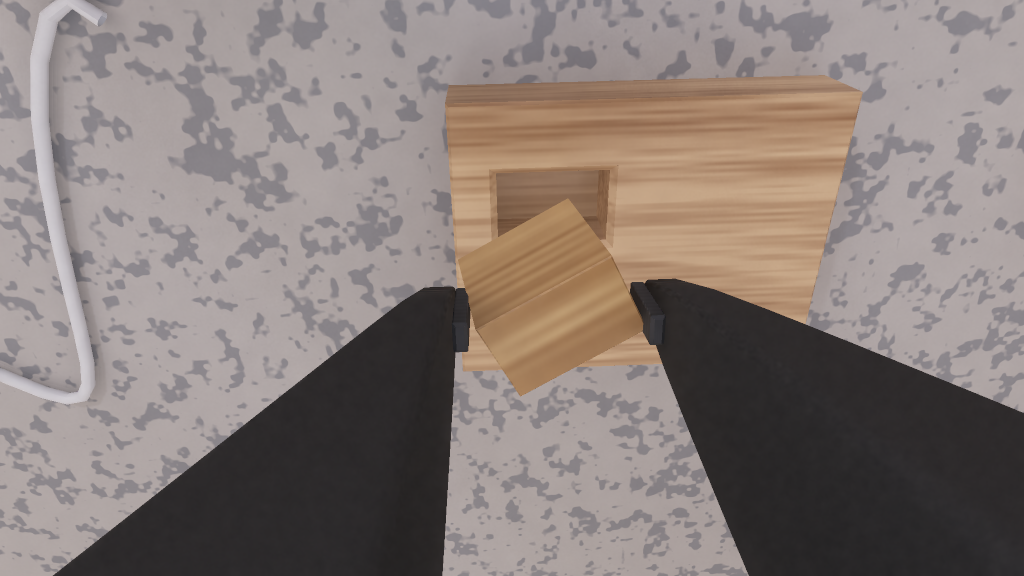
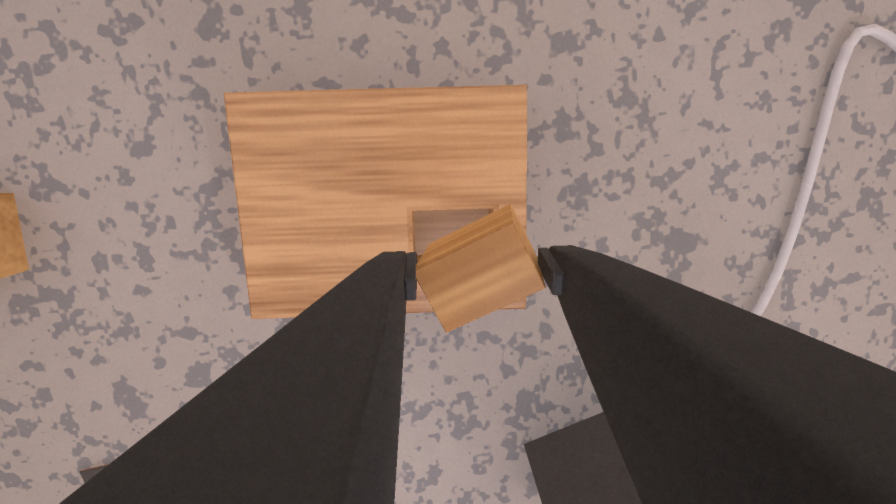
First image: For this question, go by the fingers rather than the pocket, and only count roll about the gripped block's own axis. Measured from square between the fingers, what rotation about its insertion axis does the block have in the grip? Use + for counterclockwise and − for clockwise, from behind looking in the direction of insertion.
26.3°

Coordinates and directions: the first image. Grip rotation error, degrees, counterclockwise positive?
+26.3°

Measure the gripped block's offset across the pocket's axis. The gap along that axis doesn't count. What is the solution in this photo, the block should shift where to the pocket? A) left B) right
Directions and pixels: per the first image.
B

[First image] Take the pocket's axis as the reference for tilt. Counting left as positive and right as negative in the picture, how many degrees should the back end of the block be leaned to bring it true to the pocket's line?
8.2°

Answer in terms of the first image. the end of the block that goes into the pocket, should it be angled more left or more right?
right

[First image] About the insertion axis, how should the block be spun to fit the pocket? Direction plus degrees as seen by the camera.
CW 26.1°

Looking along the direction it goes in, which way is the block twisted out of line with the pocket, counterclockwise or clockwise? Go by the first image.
It's twisted 26.1° counterclockwise out of line.

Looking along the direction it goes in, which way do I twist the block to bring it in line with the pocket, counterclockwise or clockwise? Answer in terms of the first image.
Twist it 26.1° clockwise.
